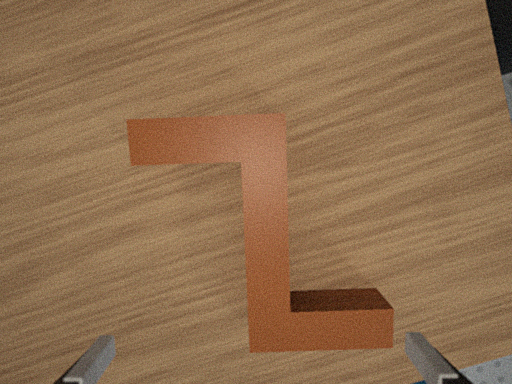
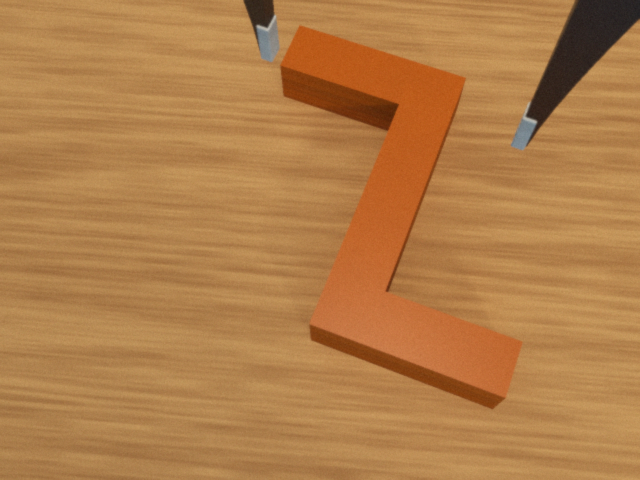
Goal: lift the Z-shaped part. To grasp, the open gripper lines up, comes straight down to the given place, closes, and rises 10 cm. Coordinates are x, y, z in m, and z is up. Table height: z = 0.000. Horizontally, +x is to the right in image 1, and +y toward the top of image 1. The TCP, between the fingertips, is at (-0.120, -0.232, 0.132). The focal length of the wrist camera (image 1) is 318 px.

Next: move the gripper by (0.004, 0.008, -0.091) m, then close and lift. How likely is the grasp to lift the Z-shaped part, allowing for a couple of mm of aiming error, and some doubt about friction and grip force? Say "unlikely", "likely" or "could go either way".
unlikely
